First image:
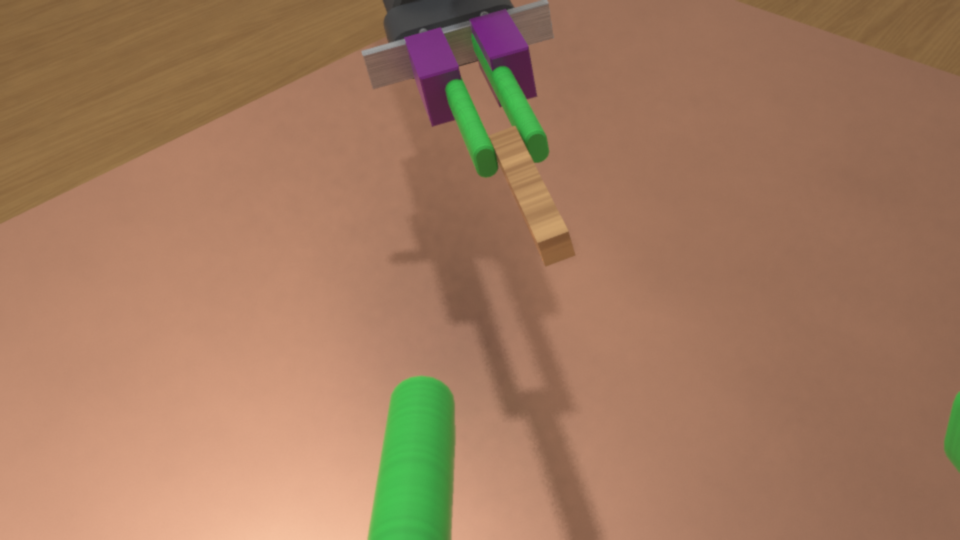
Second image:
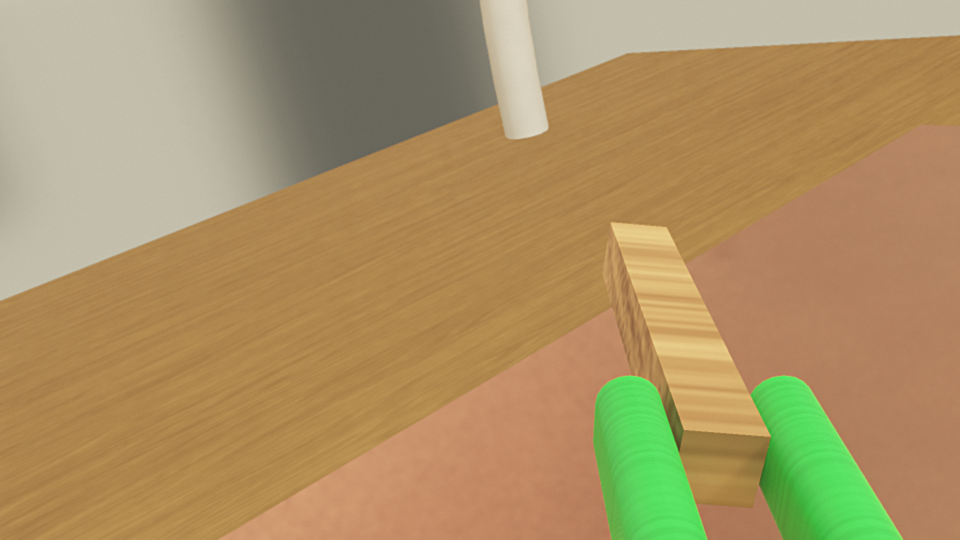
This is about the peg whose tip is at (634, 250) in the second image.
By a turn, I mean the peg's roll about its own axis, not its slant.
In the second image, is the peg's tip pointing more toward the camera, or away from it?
Away
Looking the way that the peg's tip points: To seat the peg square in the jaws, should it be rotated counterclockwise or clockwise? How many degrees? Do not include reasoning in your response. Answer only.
Counterclockwise, 5°
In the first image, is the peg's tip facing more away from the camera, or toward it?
Toward
